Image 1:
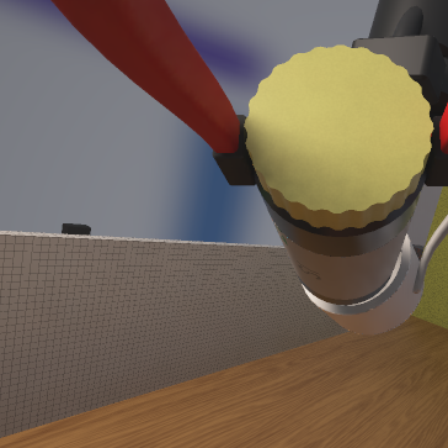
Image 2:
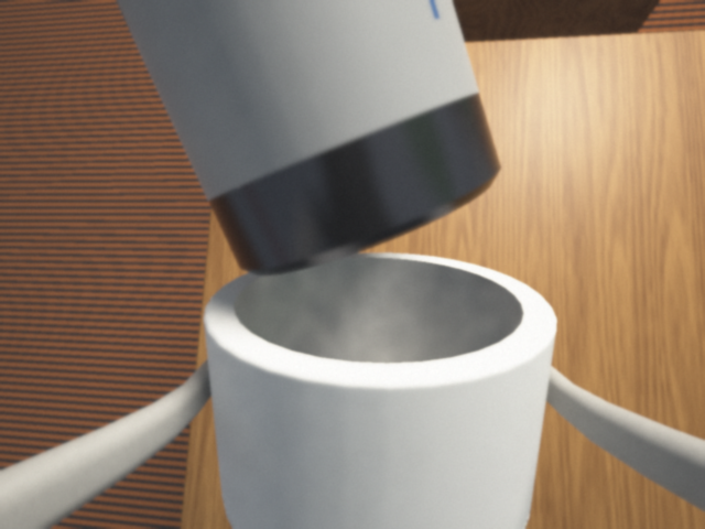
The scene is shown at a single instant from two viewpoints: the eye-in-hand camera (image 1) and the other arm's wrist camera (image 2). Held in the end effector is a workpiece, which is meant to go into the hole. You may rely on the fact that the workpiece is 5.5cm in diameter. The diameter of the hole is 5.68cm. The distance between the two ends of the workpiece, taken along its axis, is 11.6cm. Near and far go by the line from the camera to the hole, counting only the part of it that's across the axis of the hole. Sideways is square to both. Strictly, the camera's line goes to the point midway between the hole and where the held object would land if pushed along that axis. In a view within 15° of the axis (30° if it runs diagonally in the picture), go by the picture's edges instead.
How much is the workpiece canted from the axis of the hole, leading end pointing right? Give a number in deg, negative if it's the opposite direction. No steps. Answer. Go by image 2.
21.2

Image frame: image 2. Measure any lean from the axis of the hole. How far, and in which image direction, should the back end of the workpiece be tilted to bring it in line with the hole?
21.2° to the right

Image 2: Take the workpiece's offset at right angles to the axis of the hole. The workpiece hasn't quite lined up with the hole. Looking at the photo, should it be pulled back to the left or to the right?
It should be pulled back to the right.

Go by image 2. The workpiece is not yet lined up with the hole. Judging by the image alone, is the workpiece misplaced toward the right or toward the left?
Toward the left

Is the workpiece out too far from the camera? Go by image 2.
Yes

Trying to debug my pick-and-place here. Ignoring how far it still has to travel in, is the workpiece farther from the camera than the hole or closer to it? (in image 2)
Farther

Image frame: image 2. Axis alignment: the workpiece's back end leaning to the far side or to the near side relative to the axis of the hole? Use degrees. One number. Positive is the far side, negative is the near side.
1.7
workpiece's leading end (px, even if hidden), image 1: [344, 256]
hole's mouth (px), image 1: [353, 259]
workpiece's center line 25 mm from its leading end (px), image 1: [343, 239]
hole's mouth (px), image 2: [376, 294]
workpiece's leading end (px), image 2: [368, 221]
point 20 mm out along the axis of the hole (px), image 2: [378, 197]
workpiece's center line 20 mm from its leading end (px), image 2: [333, 127]
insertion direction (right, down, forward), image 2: [0.00, 0.96, 0.28]
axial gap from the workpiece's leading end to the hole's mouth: 14.2 mm
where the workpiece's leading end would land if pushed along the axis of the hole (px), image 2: [368, 287]
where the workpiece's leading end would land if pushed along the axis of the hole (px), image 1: [353, 266]

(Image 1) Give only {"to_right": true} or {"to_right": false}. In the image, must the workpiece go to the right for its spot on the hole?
{"to_right": true}

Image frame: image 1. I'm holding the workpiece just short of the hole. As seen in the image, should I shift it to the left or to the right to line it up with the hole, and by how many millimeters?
To the right, 2.8 mm
